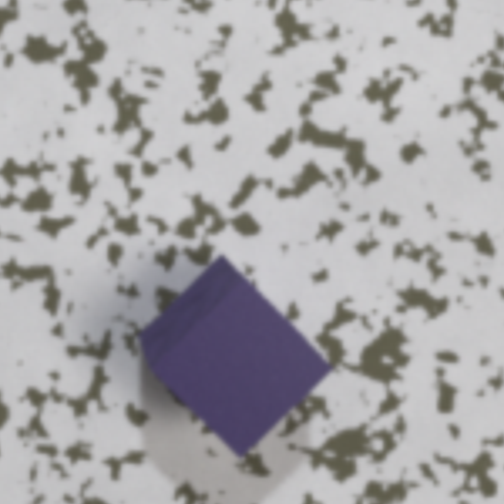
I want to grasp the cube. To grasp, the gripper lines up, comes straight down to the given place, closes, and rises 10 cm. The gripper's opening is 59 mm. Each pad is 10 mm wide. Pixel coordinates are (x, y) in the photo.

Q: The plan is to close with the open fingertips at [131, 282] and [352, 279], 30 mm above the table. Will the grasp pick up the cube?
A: No.
